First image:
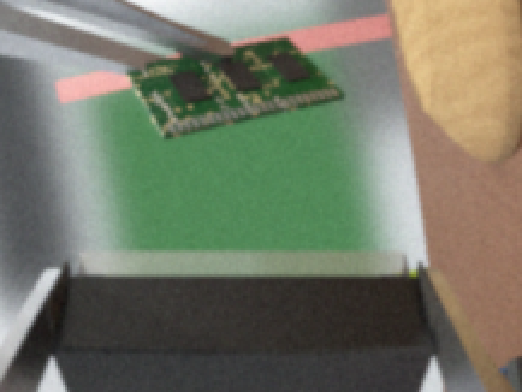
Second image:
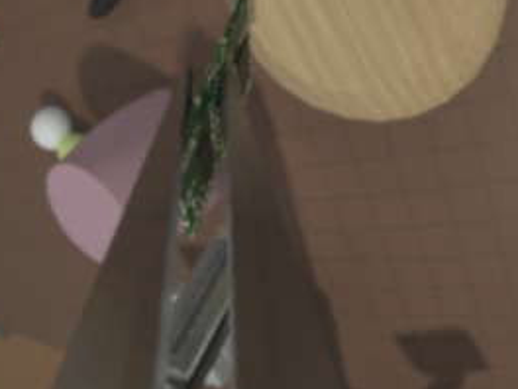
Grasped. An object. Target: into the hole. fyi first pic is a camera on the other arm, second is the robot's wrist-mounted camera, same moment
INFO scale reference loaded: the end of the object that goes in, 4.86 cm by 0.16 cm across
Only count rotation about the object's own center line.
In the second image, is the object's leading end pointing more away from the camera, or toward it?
Away
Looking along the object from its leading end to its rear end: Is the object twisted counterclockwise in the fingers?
Yes
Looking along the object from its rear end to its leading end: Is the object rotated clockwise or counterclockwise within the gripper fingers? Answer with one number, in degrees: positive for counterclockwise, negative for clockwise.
-18
